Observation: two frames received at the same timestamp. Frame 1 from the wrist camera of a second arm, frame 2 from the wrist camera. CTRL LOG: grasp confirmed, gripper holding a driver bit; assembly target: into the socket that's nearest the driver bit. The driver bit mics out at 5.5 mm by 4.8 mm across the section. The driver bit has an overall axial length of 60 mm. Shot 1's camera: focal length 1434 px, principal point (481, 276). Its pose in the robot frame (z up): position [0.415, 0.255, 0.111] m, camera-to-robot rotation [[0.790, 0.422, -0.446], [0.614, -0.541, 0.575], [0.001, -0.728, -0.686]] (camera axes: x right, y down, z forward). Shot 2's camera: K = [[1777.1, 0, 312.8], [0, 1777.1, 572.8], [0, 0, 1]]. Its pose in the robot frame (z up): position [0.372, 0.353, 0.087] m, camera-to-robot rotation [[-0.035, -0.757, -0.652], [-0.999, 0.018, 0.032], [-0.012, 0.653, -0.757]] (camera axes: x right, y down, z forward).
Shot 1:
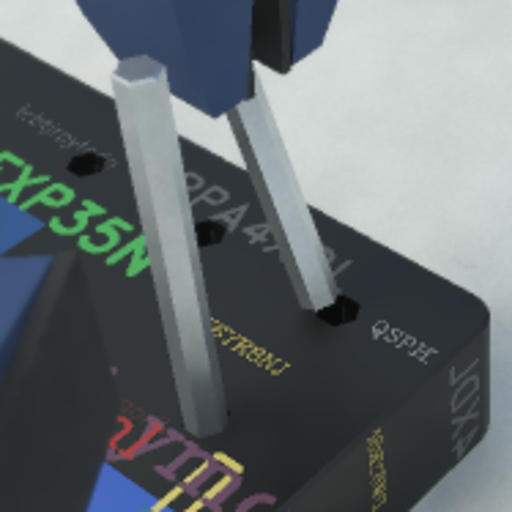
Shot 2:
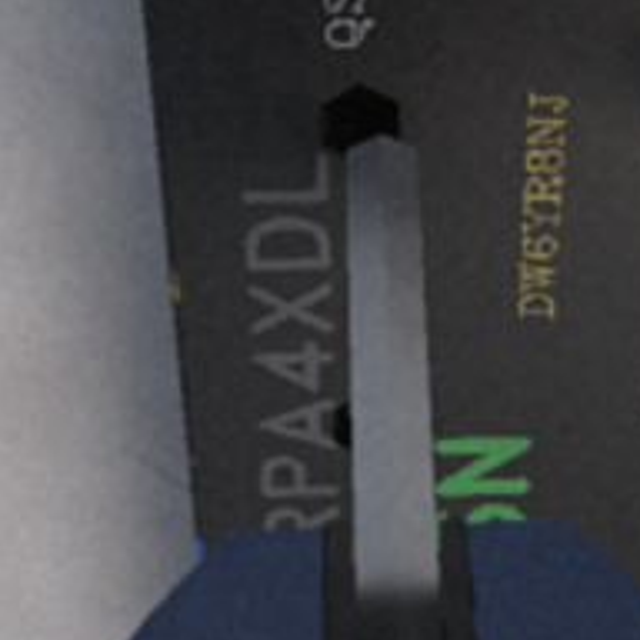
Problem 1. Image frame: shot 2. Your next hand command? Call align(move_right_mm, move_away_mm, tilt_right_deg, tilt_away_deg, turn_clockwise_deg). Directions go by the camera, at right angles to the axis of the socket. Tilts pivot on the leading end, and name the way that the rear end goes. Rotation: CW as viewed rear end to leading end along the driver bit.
align(-1.4, -1.8, 0, -18, 1)
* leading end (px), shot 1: (320, 301)
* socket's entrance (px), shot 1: (338, 310)
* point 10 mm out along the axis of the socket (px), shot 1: (333, 256)
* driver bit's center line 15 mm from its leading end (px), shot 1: (284, 207)
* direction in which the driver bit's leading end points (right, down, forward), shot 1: [0.25, 0.82, 0.51]
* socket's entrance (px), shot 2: (361, 124)
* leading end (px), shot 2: (381, 160)
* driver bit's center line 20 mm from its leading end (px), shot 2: (390, 394)
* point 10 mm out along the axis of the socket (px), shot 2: (362, 196)
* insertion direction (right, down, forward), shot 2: [0.01, -0.65, 0.76]
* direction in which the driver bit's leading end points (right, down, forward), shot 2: [-0.01, -0.86, 0.51]
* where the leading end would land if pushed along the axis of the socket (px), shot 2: (381, 148)
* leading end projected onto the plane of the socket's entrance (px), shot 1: (321, 310)
